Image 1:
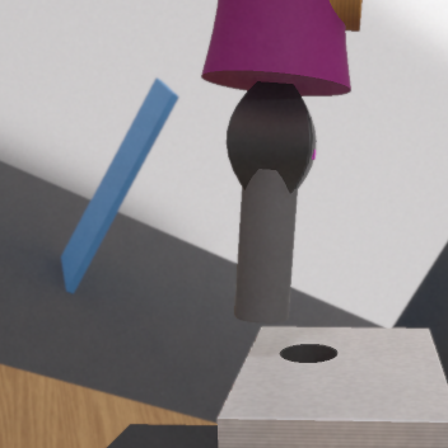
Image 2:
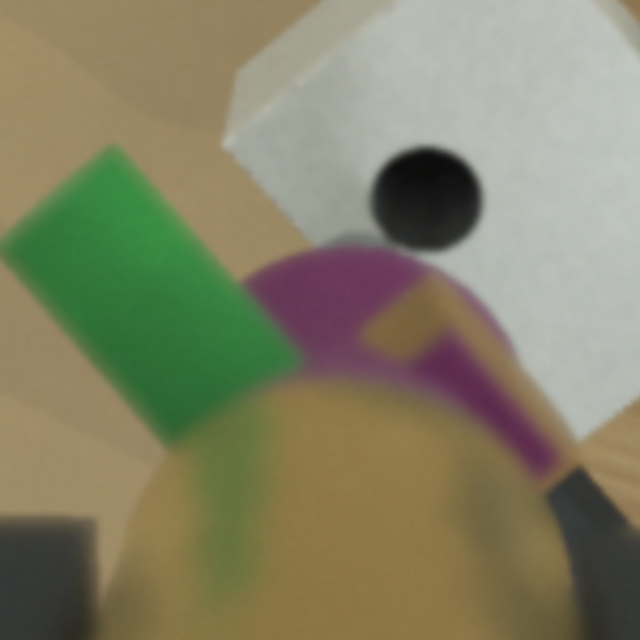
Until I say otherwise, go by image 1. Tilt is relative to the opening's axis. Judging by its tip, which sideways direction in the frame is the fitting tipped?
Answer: Left
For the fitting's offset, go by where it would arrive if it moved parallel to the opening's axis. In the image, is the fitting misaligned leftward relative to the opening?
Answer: Yes
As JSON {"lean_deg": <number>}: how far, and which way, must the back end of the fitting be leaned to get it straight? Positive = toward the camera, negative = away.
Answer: {"lean_deg": 5}
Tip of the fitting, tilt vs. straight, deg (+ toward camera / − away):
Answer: 5°
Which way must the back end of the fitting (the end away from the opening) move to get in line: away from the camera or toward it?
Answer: Toward it
